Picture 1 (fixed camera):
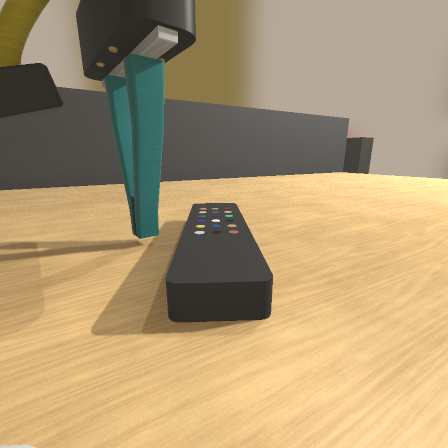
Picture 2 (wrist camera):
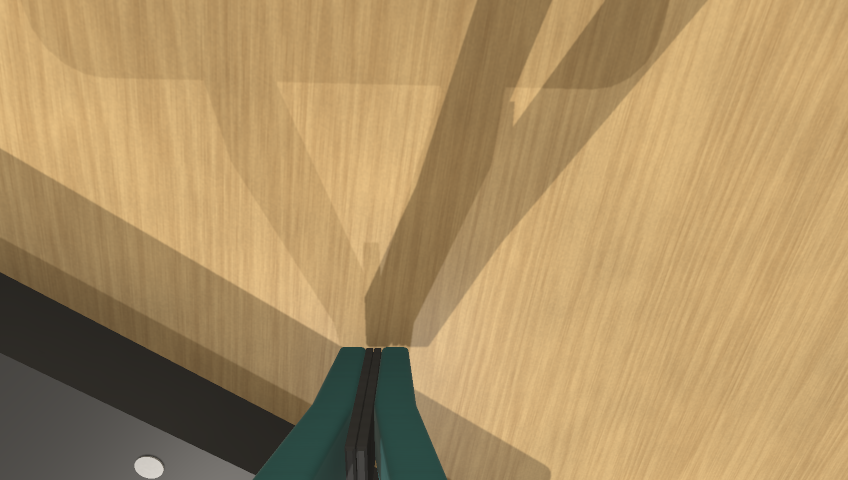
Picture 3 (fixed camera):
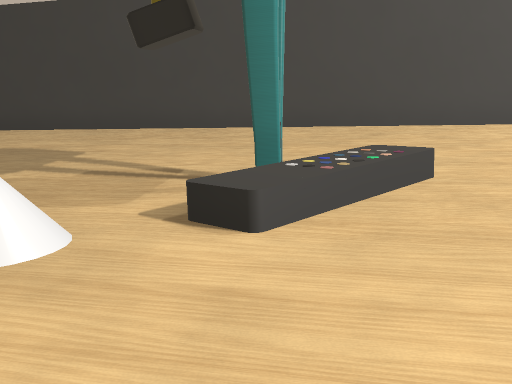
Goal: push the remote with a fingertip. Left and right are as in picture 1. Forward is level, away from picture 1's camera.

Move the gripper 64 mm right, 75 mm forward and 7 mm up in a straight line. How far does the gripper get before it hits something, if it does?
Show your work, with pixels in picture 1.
Path of the gripper's tip: [145, 234] to [222, 207]
Height above the table: 8 mm to 15 mm
After 33 mm, a finger hits the remote at [189, 214].
Answer: About 33 mm
